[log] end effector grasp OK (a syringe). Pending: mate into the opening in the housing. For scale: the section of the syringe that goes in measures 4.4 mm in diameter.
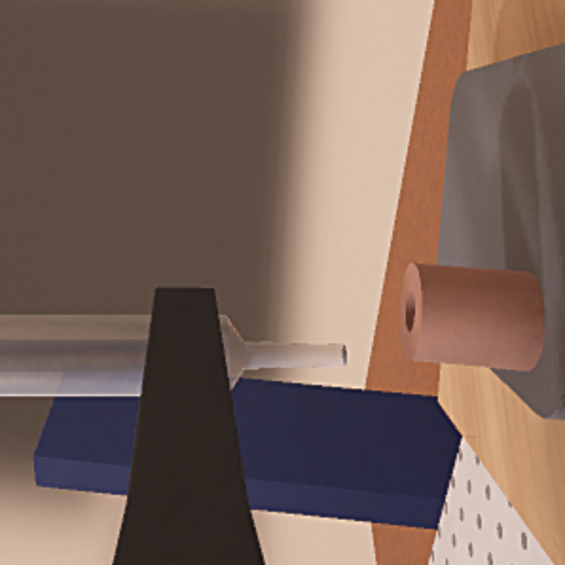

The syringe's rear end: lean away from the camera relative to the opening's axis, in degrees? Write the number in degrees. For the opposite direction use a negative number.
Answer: -4.4
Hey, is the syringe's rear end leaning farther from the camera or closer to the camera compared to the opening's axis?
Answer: Closer
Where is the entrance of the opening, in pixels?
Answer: [410, 310]
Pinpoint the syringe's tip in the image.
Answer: [344, 355]
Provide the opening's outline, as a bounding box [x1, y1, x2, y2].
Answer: [405, 289, 415, 332]
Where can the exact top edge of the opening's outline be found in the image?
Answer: [410, 289]
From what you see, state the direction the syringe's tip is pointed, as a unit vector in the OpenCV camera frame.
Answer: [1.00, 0.00, 0.01]
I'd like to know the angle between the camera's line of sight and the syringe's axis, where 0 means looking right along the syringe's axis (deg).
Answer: 77.7°
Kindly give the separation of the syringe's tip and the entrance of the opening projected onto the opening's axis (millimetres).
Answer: 11.5 mm
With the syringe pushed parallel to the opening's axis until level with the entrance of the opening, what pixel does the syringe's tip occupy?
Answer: [413, 361]
